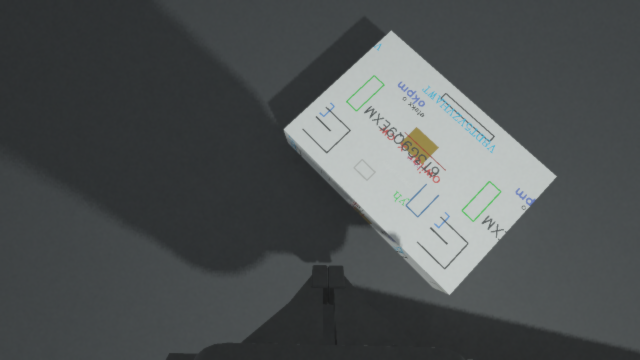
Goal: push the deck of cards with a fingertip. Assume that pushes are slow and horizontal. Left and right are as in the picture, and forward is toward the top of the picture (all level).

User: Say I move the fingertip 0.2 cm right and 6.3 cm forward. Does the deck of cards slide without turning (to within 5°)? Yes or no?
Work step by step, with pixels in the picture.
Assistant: The push goes from (327, 273) to (331, 135).
In the picture, it goes mostly up.
The center of mass is at (411, 158).
The push's line passes left of the center of mass.
Pushing up, left of the center of mass, turns it clockwise.
Answer: No
